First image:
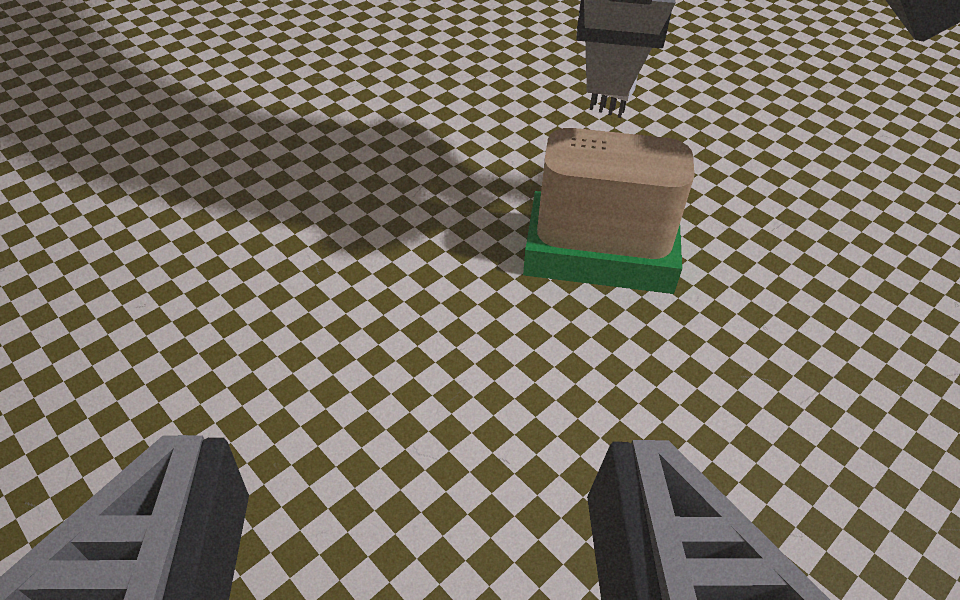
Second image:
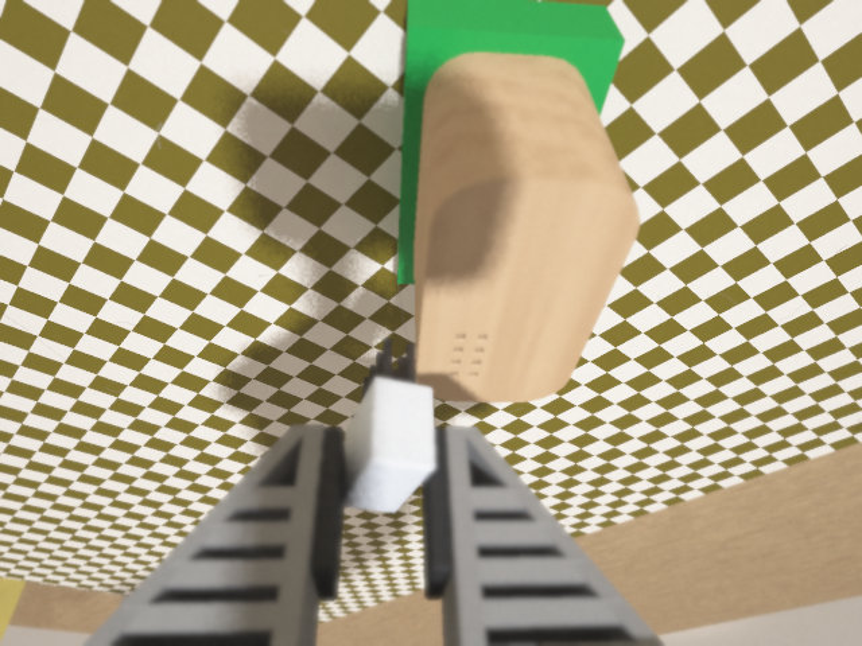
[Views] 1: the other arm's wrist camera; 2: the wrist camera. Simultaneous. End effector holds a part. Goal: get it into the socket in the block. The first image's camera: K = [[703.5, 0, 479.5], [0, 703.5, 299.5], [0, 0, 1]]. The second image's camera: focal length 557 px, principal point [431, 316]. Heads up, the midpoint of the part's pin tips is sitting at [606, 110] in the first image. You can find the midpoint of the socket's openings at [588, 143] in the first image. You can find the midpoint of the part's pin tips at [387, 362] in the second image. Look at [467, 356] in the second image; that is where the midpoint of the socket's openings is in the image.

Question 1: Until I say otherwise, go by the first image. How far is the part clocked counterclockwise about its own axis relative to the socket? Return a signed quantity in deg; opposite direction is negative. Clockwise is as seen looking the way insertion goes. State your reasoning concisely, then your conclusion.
Across its tip, its midline runs from [591, 106] to [622, 115]
Matched to the socket, that would run from [590, 109] to [623, 112]
So it's rolled about 17° clockwise
Answer: -17
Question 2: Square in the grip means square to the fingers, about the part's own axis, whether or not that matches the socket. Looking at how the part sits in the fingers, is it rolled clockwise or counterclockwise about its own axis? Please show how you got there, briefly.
Across its tip, its midline runs from [591, 106] to [622, 115]
Square in the fingers, that would run from [590, 109] to [623, 112]
So it's rolled about 17° clockwise
Answer: clockwise
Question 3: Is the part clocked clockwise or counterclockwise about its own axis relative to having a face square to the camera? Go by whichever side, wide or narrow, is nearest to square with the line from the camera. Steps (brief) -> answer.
Across its tip, its midline runs from [591, 106] to [622, 115]
Square to the camera, that would run from [590, 108] to [623, 112]
So it's rolled about 14° clockwise
Answer: clockwise
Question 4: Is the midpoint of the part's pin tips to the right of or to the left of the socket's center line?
right
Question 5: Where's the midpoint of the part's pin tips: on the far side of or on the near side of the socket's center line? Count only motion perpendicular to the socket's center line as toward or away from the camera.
far side
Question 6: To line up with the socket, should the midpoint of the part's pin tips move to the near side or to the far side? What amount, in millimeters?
13.5 mm to the near side
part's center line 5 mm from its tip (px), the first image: [609, 98]
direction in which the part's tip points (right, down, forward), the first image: [-0.02, 0.67, 0.75]
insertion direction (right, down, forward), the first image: [-0.02, 0.67, 0.75]
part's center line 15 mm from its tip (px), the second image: [385, 453]
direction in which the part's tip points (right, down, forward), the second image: [-0.03, -0.76, 0.65]
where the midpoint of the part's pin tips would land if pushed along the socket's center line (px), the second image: [388, 336]
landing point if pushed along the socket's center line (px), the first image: [604, 123]
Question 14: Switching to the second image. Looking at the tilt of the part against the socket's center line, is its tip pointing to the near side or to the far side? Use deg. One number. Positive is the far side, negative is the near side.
0
